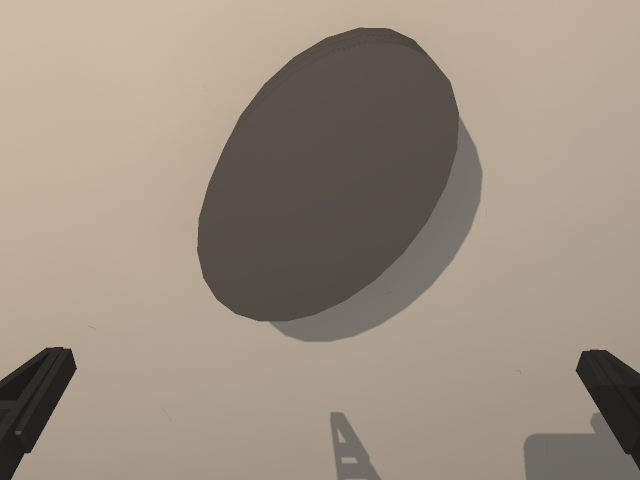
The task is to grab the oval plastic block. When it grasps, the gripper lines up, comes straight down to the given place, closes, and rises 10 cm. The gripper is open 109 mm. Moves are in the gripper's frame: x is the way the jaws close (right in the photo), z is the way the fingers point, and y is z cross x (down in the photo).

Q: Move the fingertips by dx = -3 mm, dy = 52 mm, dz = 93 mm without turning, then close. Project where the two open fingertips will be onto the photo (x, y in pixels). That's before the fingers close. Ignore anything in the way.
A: [183, 297] and [443, 298]

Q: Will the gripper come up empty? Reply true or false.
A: true

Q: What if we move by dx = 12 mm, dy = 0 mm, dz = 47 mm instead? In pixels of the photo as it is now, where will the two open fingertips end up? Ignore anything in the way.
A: [178, 246] and [548, 249]
